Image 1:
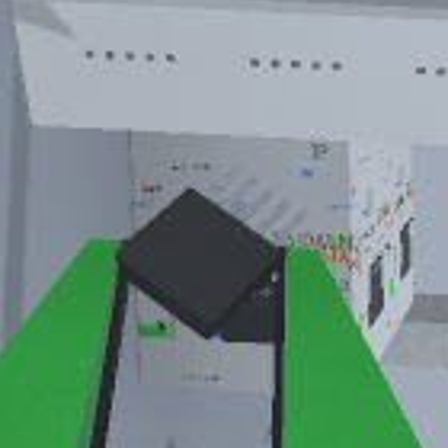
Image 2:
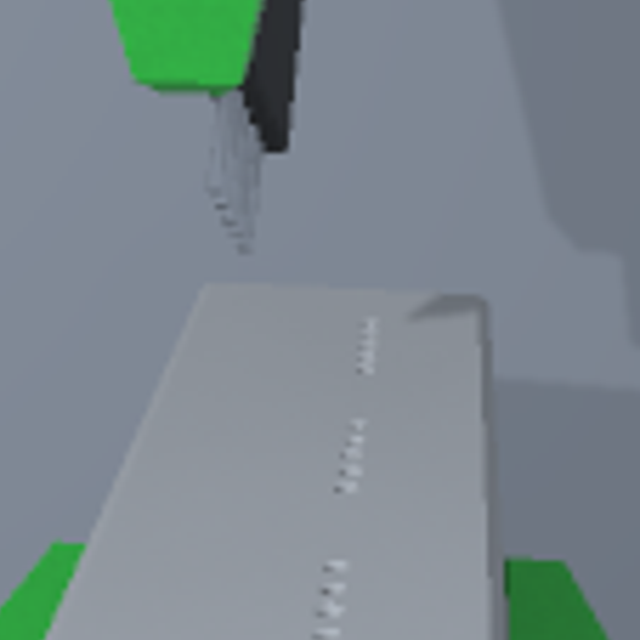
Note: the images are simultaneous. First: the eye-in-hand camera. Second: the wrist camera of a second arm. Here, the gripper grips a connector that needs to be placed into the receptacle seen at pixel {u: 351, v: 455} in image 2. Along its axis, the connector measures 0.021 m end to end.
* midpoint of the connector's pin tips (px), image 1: (271, 190)
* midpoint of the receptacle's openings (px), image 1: (294, 65)
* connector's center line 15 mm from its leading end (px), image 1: (192, 266)
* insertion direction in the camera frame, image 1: [0.04, -0.71, 0.70]
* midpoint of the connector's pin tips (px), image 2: (229, 222)
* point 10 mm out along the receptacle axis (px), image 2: (357, 301)
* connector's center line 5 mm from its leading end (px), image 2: (238, 145)
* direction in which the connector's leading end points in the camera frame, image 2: [-0.08, 0.96, -0.27]
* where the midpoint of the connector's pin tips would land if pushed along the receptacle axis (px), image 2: (227, 436)
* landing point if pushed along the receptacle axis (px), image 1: (275, 109)

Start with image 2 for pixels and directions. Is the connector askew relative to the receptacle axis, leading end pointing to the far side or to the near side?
near side

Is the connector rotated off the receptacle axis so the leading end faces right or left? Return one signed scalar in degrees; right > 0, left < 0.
-4

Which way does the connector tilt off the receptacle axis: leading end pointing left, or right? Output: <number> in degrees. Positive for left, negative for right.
4

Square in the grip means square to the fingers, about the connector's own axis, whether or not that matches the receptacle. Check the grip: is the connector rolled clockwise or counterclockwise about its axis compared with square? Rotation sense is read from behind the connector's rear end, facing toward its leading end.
clockwise

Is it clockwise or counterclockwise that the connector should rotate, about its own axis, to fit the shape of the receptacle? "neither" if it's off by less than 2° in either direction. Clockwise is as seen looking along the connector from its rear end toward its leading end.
counterclockwise

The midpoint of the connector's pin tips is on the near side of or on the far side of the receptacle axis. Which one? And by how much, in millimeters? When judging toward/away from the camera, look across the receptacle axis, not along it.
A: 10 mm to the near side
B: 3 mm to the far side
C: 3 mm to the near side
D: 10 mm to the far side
B

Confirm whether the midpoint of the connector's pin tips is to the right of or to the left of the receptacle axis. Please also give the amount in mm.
8 mm left

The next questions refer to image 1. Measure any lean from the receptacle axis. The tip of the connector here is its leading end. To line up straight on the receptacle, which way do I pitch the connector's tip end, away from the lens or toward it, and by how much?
Toward the lens, 3°

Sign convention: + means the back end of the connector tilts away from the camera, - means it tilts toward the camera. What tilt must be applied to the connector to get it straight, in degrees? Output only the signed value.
+3
